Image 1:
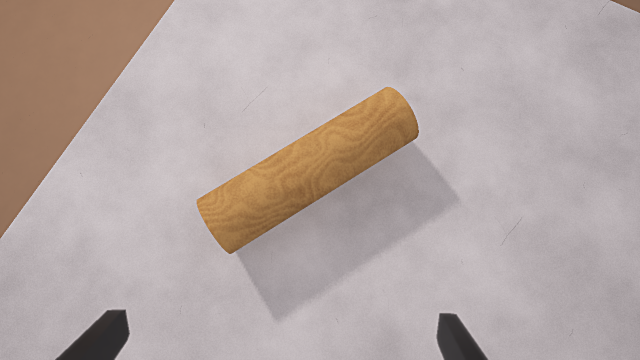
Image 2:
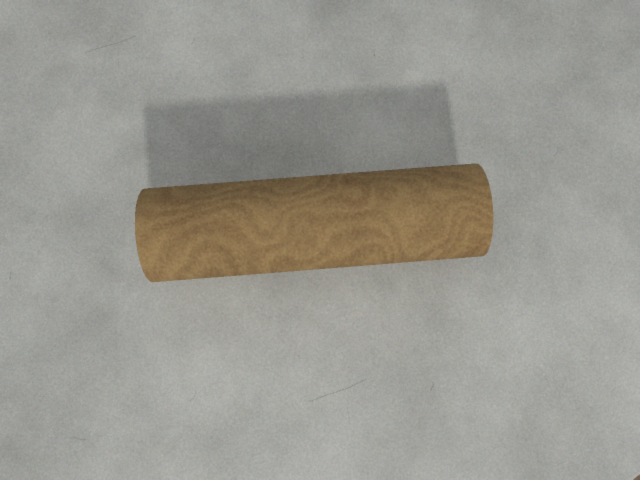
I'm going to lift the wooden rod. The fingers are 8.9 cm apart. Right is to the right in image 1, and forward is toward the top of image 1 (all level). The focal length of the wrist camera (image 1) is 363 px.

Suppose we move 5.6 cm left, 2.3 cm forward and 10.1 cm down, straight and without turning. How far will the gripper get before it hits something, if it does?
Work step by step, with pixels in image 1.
Path of the gripper's tip: [282, 323] to [203, 252]
Height above the table: 14.5 cm to 4.4 cm
Nothing is in the way.
Answer: All the way
